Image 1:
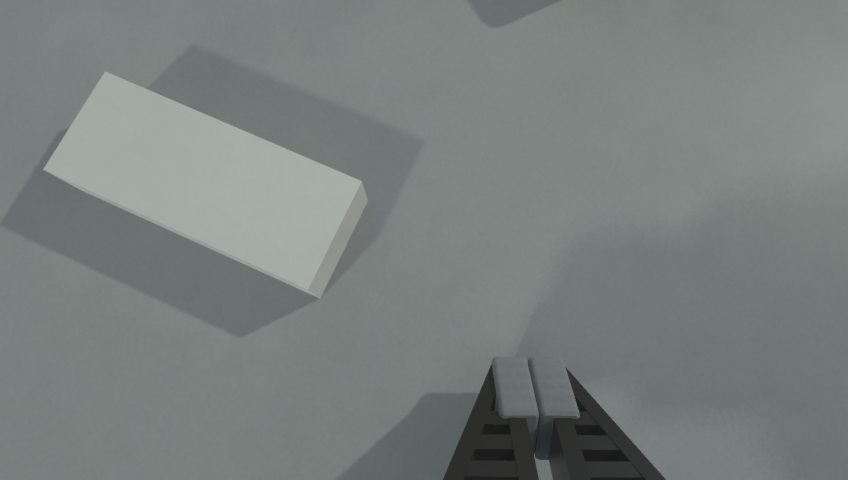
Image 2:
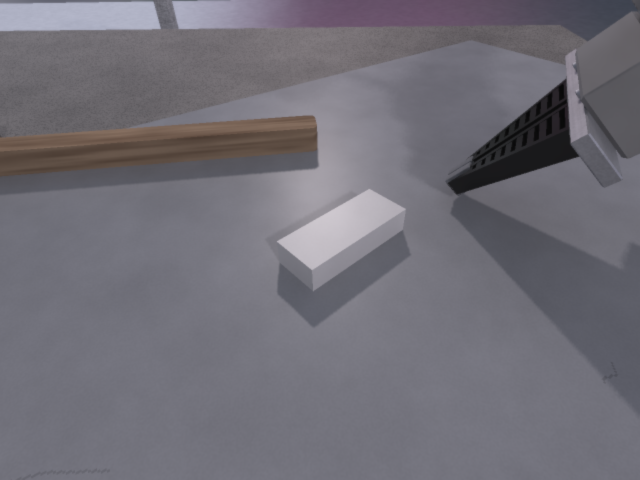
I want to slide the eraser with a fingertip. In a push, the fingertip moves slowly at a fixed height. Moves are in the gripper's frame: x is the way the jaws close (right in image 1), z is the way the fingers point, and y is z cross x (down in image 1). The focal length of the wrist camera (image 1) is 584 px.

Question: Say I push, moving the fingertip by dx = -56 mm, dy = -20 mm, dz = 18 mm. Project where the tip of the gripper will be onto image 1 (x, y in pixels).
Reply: (239, 241)

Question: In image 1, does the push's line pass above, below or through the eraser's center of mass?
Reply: Below it

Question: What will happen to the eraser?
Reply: It slides, and turns clockwise by about 15° (seen from above).

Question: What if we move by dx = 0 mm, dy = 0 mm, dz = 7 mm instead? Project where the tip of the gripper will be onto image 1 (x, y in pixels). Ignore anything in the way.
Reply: (519, 354)
